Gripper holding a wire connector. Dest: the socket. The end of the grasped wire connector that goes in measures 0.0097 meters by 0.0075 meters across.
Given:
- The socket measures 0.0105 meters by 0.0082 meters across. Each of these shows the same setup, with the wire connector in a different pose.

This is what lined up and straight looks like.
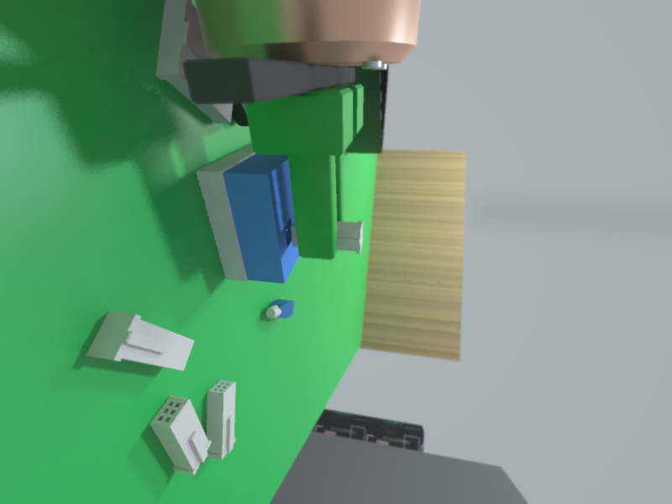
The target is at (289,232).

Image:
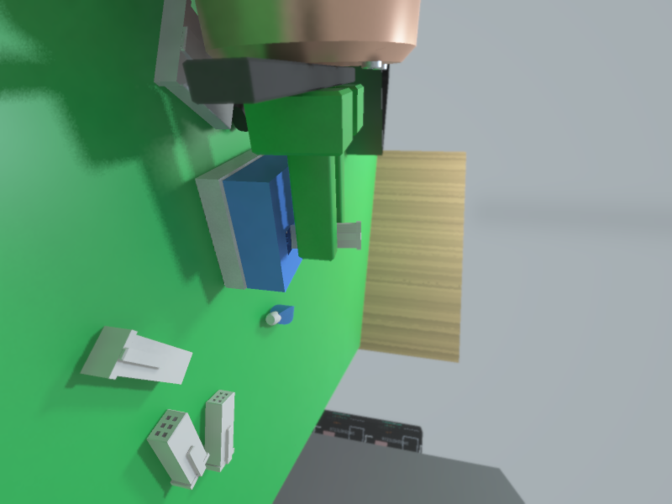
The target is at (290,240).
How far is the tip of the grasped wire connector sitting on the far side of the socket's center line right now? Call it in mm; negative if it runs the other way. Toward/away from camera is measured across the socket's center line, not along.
+0.4
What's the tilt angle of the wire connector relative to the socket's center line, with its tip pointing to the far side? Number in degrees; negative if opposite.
-5
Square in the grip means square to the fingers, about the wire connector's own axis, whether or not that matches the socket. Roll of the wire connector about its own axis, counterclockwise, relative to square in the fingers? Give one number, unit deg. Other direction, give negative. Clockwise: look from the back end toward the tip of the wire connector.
-21
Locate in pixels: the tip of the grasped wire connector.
(292,235)
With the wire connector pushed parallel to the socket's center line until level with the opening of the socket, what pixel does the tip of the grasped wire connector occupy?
(290,235)

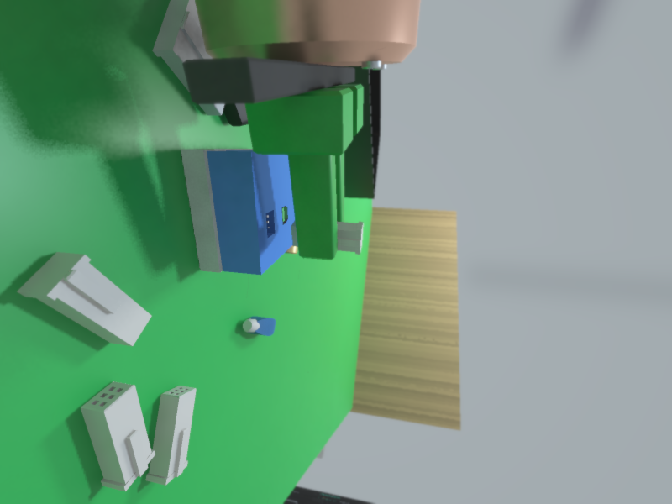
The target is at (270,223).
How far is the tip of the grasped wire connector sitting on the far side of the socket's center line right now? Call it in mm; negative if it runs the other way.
+2.9
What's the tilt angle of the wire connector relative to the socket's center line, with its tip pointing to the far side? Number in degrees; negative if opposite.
-2
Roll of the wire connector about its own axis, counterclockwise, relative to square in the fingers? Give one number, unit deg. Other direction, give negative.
0
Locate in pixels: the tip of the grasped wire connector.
(294,232)
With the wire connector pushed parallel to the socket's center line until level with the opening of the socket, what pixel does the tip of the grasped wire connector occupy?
(272,230)

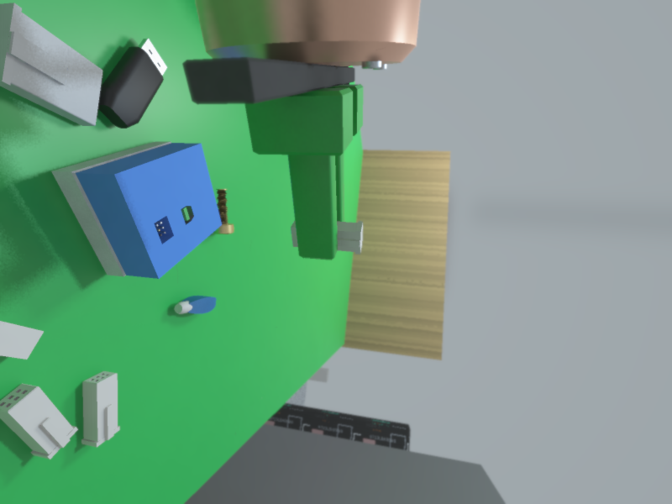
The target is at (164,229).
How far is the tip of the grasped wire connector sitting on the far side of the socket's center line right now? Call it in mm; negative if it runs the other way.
+3.6
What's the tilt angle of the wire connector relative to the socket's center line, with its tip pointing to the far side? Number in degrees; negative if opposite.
-1
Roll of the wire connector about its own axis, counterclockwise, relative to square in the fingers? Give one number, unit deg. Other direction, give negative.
+3
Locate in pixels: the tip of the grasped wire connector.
(294,232)
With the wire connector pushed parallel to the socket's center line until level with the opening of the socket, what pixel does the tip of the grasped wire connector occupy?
(170,224)

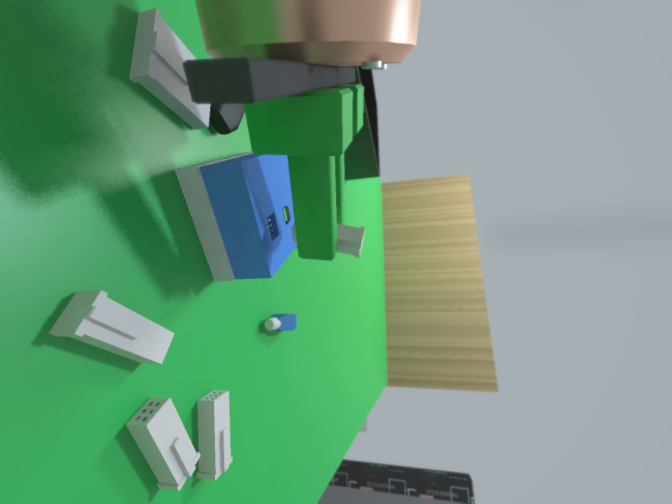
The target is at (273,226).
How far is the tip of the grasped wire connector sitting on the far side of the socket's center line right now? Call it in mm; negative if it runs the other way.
+0.5
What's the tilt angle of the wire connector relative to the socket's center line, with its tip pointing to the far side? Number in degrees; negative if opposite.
-5
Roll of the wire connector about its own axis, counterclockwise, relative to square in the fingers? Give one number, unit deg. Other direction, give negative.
+25
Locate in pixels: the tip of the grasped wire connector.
(295,229)
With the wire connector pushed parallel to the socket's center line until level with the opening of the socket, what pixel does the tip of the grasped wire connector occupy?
(274,231)

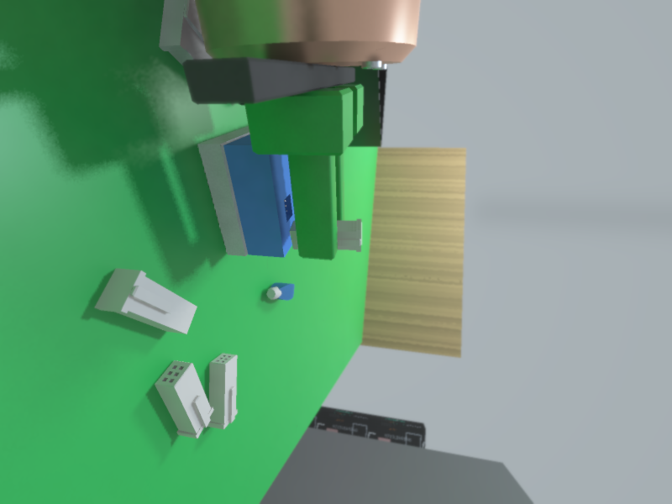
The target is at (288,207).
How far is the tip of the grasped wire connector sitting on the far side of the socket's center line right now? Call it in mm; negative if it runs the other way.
-5.5
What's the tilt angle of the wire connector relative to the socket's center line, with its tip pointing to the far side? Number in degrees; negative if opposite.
-4
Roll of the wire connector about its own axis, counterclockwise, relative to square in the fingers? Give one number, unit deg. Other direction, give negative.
+9
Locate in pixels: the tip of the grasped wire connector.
(292,235)
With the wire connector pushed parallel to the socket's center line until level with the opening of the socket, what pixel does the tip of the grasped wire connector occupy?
(283,234)
